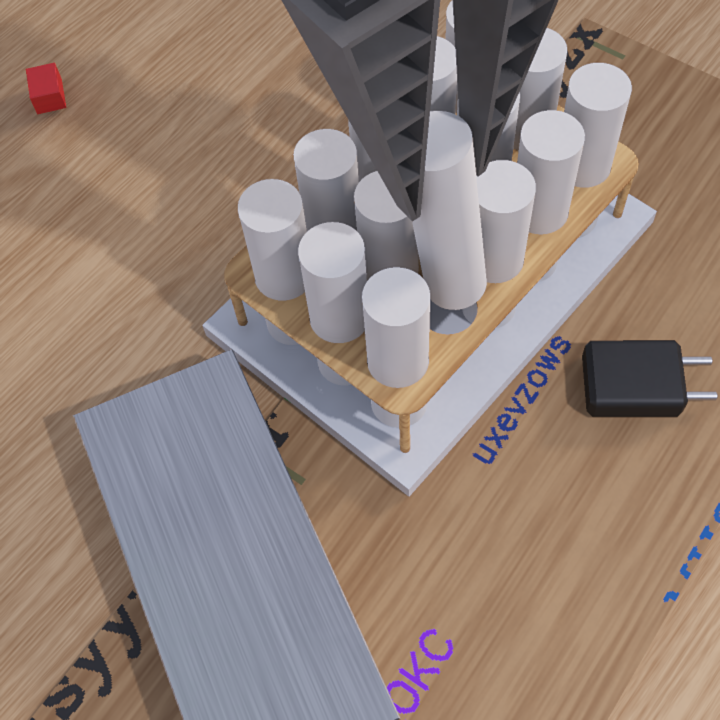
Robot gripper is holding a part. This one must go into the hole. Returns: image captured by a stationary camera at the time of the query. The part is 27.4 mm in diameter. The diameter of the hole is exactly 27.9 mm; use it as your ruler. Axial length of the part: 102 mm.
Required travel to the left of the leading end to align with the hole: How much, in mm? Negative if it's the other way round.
3.2
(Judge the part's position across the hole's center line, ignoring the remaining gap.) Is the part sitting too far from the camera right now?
Yes
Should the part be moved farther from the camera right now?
No
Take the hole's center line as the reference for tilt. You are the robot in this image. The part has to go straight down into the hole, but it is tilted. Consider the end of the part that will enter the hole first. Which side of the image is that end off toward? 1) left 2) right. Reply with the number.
2
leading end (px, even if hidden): (455, 284)
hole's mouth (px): (447, 307)
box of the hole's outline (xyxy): [416, 281, 477, 334]
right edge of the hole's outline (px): (477, 309)
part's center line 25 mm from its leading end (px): (451, 254)
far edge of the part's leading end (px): (457, 260)
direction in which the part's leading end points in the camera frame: [0.15, 0.45, 0.88]
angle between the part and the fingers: 5 deg
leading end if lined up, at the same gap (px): (448, 290)
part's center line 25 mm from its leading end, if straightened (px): (457, 253)
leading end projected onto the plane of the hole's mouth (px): (454, 301)
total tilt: 6 deg
